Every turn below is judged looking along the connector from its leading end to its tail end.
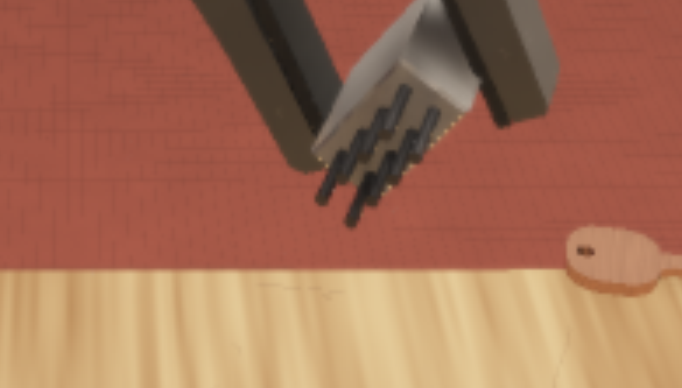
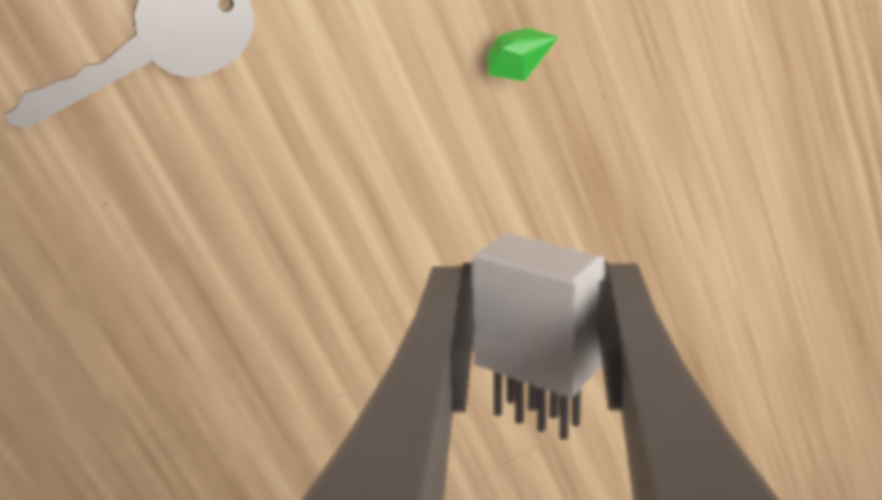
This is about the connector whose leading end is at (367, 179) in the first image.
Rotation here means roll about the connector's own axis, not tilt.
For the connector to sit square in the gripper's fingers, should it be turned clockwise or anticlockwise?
Clockwise
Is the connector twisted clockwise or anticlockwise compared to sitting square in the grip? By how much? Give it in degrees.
Anticlockwise, 30 degrees
